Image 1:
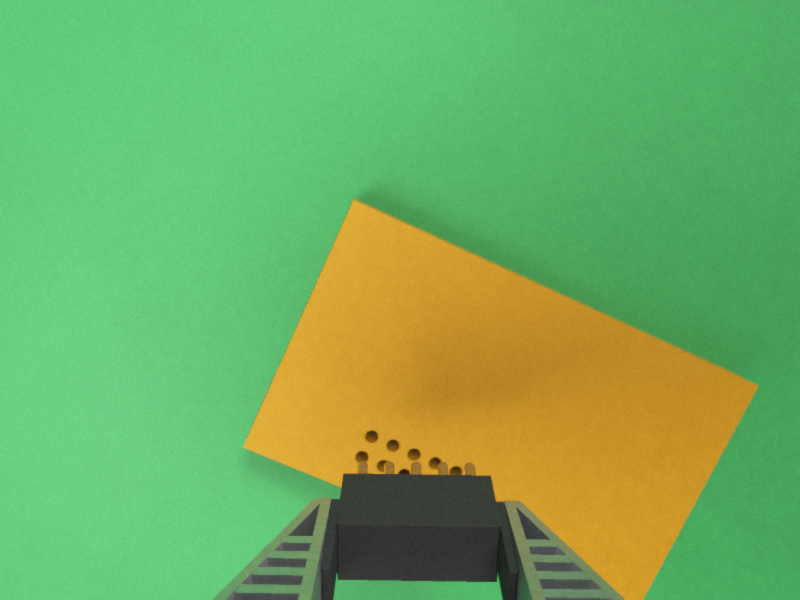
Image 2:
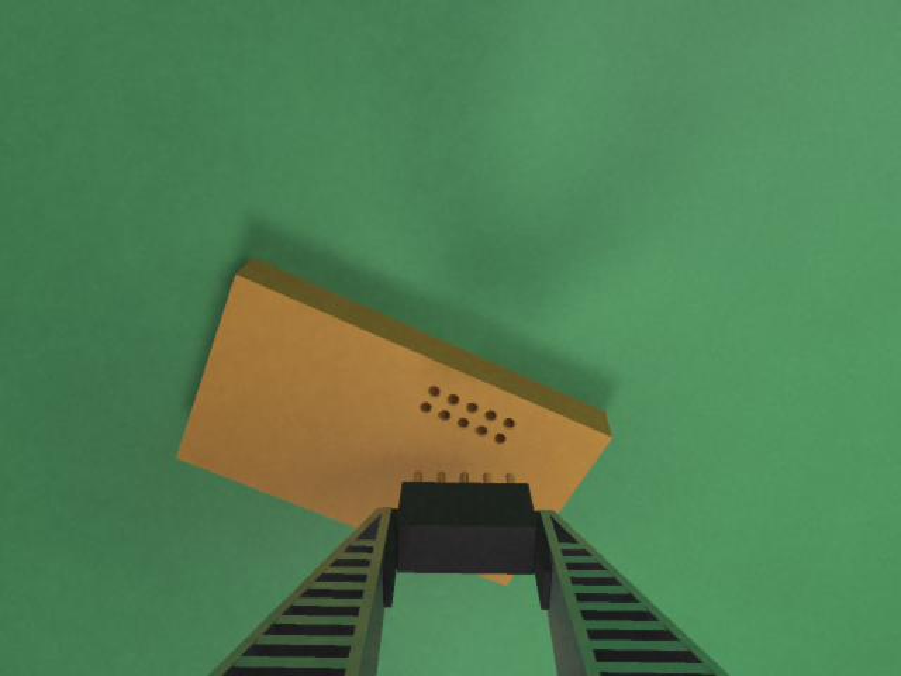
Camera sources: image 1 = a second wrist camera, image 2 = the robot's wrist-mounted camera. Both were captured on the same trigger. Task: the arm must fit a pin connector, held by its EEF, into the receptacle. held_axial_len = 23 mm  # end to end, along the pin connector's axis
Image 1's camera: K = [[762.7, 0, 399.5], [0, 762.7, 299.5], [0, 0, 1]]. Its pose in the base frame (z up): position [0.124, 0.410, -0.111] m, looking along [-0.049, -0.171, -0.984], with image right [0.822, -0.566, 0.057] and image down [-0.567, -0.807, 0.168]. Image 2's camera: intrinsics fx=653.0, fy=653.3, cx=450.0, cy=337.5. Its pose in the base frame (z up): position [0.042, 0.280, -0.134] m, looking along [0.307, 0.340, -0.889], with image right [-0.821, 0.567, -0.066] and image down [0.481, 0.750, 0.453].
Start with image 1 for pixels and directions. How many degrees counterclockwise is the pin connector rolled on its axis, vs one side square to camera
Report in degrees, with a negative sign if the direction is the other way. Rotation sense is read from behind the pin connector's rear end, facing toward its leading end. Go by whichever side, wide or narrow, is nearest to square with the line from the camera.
-3
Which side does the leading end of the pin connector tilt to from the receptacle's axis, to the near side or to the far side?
Near side
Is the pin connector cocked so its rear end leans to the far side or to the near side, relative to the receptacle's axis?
Far side
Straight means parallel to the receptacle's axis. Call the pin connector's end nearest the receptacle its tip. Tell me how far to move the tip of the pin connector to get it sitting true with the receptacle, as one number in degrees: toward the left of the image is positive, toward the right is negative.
5°
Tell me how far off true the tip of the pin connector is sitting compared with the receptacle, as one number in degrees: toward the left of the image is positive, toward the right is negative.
-5°
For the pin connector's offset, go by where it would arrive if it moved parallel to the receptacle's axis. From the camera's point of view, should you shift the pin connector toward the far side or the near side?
The far side
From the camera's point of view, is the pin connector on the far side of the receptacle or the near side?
The near side
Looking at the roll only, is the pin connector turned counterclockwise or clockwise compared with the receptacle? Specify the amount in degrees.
Counterclockwise, 24°
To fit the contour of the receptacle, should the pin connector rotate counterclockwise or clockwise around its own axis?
Clockwise
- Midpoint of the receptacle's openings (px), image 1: [409, 465]
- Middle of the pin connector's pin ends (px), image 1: [415, 477]
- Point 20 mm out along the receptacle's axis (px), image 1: [416, 505]
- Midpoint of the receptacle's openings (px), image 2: [467, 415]
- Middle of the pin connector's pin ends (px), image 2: [464, 485]
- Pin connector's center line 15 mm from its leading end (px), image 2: [465, 525]
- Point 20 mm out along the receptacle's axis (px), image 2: [463, 466]
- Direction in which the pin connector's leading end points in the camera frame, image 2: [0.00, -0.31, 0.95]
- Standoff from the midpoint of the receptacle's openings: 19.8 mm
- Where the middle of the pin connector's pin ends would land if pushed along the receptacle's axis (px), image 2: [467, 433]
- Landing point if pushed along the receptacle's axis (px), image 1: [408, 441]
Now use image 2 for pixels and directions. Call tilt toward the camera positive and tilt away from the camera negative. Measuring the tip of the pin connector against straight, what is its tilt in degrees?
-9°
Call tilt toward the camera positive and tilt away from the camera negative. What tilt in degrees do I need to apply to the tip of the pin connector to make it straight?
+9°
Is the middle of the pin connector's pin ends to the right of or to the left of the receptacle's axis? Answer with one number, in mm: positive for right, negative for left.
0.4
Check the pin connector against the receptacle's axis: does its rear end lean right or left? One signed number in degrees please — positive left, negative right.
-3
